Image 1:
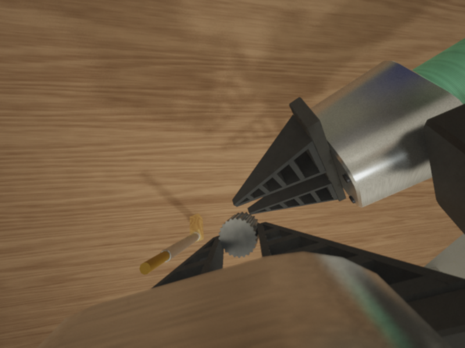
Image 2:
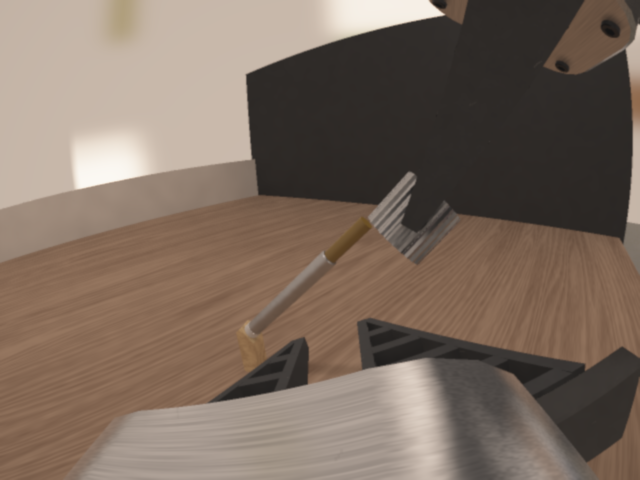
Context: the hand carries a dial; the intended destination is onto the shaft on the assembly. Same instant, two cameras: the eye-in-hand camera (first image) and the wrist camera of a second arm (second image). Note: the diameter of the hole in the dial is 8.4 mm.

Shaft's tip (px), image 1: (144, 268)
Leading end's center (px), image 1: (244, 228)
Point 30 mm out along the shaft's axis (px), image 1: (112, 288)
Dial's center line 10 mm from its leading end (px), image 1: (240, 234)
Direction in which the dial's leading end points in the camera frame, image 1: [0.25, 0.01, 0.97]
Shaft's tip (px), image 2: (366, 222)
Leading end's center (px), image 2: (393, 240)
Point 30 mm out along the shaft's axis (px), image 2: (407, 182)
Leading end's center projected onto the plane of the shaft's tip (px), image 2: (332, 294)
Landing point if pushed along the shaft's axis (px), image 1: (246, 222)

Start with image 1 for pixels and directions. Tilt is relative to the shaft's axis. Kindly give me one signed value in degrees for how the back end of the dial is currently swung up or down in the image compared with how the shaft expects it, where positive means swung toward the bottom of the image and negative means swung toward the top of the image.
+6°

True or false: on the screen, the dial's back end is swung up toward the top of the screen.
False

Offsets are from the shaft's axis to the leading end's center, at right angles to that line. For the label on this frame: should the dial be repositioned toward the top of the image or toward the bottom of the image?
Bottom

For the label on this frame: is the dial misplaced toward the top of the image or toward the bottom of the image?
Top

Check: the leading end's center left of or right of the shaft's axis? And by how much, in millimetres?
71.3 mm right

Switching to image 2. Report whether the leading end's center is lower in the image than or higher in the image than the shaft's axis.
Lower
